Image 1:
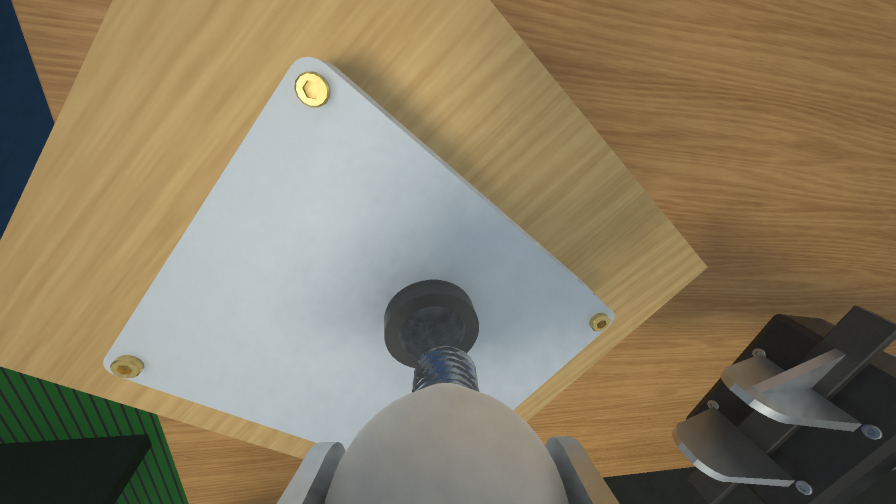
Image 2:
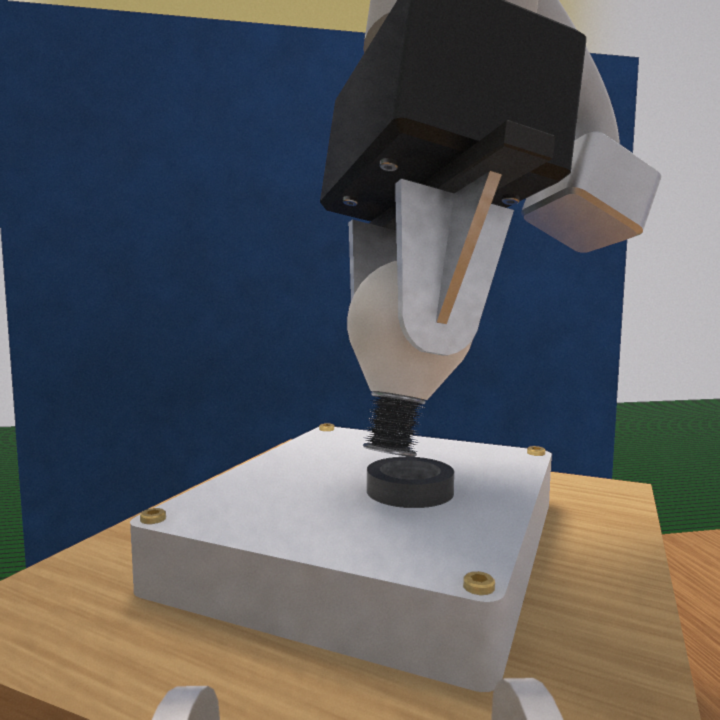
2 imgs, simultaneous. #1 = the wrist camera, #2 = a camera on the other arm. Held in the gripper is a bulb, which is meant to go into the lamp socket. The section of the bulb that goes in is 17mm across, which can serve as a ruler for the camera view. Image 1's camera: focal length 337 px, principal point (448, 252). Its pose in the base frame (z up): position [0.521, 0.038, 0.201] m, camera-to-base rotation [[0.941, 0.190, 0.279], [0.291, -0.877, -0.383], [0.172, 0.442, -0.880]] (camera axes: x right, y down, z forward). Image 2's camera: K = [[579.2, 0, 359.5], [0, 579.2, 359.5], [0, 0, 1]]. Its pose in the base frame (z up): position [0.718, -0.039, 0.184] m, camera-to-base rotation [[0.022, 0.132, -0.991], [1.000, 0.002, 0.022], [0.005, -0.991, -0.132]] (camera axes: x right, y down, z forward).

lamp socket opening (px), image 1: (432, 333)
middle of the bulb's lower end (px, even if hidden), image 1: (445, 371)
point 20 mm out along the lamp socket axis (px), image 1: (444, 391)
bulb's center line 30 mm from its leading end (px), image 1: (446, 466)
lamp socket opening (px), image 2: (410, 469)
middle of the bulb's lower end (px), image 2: (389, 452)
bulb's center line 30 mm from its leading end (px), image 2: (405, 352)
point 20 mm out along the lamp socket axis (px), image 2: (411, 405)
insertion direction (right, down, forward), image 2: [0.00, 0.99, 0.13]
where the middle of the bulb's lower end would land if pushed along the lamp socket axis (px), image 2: (389, 474)
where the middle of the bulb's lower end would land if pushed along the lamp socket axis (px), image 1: (441, 354)
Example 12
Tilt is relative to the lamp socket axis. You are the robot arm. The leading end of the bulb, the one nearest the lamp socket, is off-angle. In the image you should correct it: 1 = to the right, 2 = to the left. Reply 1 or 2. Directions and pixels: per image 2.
1
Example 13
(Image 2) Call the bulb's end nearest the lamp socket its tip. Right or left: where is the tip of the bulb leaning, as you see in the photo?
left
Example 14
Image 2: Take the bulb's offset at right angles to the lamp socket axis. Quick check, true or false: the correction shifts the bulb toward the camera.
False
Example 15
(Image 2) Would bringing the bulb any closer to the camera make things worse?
Yes
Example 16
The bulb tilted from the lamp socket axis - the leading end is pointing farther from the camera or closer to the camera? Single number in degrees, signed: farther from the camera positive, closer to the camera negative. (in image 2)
-13
